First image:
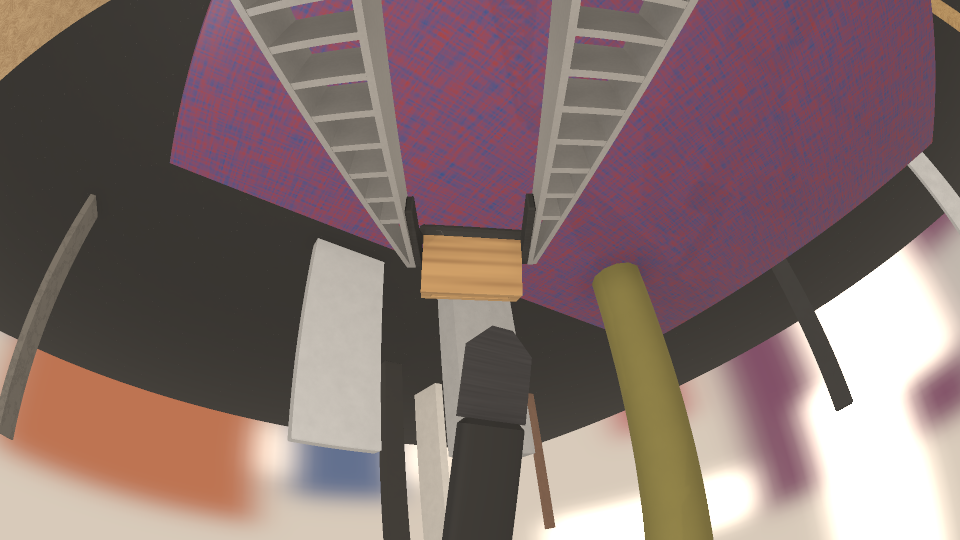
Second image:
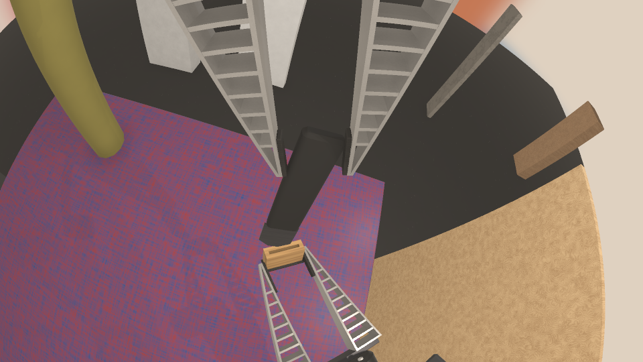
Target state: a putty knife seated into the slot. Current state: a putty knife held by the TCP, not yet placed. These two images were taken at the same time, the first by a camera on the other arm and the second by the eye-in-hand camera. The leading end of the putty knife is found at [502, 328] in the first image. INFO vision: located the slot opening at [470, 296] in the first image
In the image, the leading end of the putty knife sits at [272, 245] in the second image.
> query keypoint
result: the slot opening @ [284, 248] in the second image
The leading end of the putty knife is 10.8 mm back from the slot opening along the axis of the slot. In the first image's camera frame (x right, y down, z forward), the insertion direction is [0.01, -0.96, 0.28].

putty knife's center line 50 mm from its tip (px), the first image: [485, 475]
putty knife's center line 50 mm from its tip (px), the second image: [288, 211]
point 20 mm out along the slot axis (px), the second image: [286, 235]
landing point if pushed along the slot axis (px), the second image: [272, 252]
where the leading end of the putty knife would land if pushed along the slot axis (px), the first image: [502, 297]
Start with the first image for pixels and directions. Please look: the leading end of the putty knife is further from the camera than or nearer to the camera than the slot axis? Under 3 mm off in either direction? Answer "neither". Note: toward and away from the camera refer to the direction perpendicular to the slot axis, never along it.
neither
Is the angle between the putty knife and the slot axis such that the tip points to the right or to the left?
right
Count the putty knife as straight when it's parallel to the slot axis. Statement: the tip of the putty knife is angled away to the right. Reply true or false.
true
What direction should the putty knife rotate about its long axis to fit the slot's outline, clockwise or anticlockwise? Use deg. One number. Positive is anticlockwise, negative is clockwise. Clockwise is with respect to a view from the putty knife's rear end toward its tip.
+19.0
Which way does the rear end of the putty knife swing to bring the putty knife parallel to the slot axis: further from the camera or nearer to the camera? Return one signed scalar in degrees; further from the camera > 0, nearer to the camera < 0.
+8.6
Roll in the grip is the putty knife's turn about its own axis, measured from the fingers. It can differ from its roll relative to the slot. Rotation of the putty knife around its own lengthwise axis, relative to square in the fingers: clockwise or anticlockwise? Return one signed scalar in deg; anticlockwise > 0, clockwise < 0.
+2.2
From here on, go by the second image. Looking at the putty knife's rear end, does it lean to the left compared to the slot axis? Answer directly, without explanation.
no
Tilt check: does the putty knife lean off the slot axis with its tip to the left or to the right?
left
